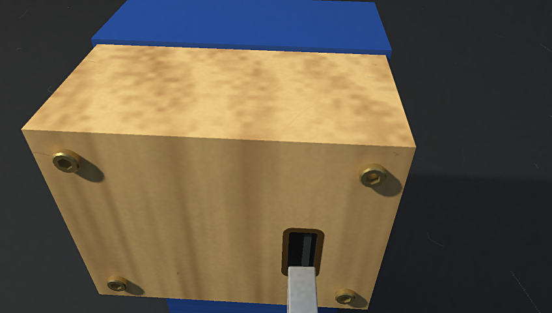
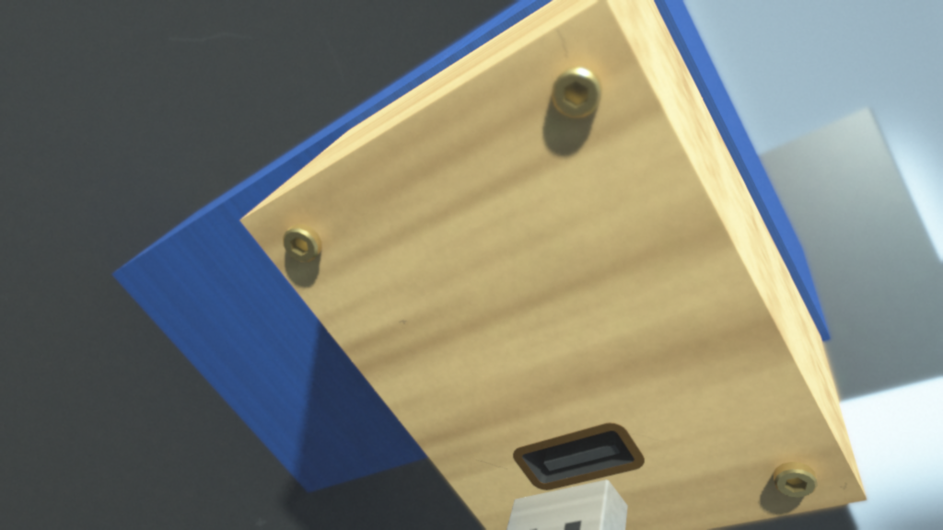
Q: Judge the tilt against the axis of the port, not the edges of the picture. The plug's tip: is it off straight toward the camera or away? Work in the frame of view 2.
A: Toward, by 3°.

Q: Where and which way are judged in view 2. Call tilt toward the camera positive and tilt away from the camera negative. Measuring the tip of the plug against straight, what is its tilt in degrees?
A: +3°
